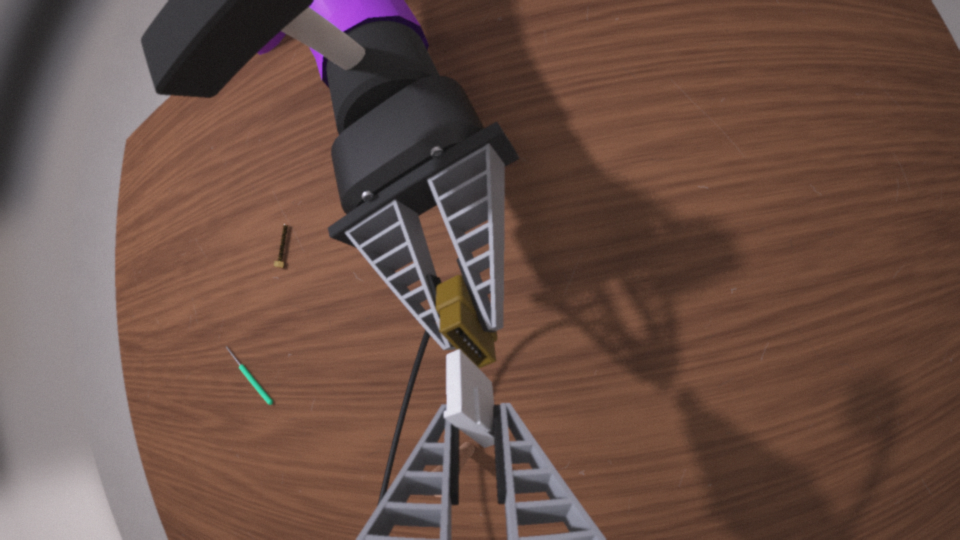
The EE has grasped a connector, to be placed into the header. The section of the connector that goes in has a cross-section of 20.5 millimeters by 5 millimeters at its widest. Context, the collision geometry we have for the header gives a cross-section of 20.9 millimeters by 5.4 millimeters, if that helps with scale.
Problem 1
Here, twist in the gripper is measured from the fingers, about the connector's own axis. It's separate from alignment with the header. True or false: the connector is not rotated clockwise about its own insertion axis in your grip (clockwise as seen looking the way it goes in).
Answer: True
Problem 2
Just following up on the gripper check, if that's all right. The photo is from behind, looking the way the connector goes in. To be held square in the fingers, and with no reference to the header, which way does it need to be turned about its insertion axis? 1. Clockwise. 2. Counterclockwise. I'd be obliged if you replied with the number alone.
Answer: 1
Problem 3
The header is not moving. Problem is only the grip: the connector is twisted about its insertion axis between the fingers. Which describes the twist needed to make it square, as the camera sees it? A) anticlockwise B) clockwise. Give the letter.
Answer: B
